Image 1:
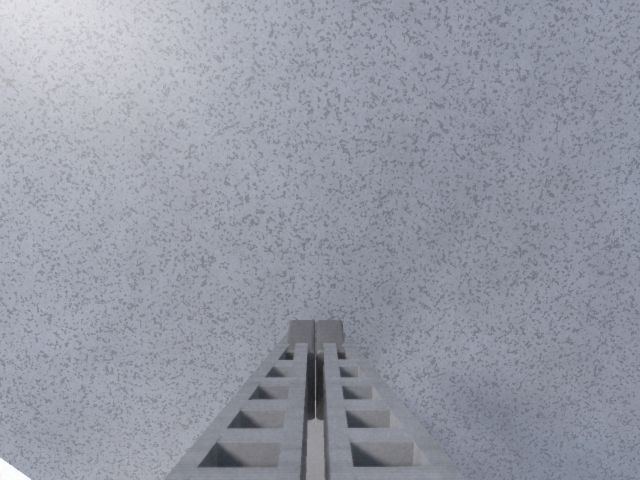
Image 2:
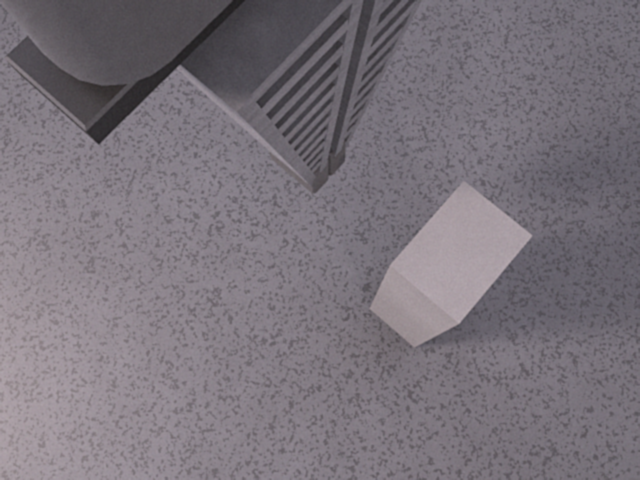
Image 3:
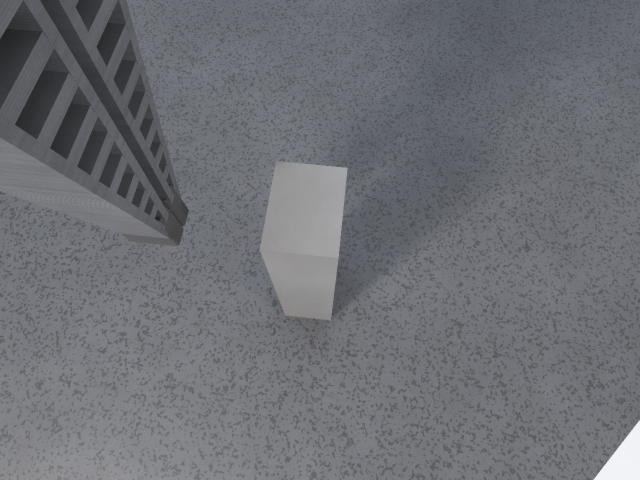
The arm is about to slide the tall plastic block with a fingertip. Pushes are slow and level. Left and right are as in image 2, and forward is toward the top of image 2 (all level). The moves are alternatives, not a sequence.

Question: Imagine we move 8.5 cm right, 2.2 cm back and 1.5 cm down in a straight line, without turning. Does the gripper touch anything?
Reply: Yes.

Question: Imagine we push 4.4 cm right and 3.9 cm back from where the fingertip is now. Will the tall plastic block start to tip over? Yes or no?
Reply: Yes
